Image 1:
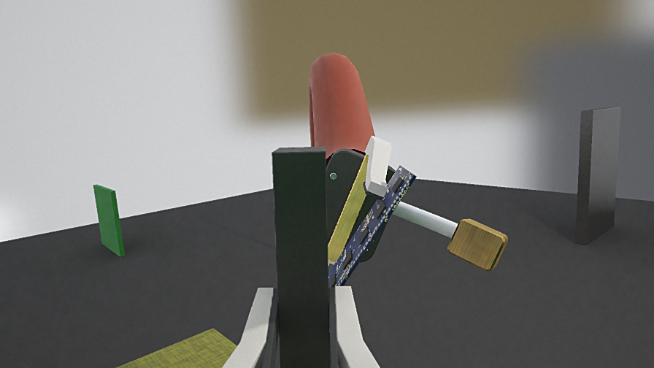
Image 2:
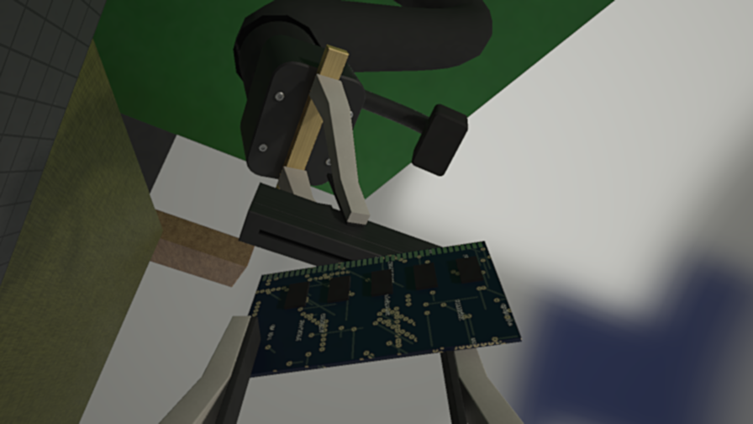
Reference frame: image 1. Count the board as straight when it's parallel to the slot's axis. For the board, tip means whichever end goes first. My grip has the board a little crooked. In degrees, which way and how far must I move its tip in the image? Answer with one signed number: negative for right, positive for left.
-3.0°
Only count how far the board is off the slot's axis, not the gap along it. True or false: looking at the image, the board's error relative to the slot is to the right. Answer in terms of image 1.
True
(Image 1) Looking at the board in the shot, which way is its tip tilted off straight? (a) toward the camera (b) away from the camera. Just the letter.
a
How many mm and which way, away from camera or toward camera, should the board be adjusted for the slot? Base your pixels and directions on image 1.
2.2 mm toward the camera.
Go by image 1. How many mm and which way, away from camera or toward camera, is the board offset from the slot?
2.2 mm away from the camera.
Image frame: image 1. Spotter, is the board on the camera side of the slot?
No
